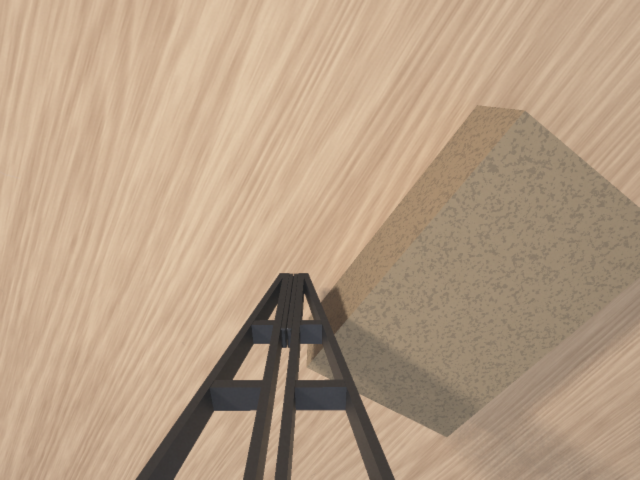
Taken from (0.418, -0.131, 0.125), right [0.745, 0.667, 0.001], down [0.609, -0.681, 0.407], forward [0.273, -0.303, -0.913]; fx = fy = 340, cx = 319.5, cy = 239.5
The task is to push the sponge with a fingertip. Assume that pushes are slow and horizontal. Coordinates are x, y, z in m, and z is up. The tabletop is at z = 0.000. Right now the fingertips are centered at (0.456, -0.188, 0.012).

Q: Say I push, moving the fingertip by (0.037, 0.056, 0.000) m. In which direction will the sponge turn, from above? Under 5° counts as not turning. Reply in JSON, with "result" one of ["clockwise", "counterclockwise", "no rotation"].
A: {"result": "clockwise"}
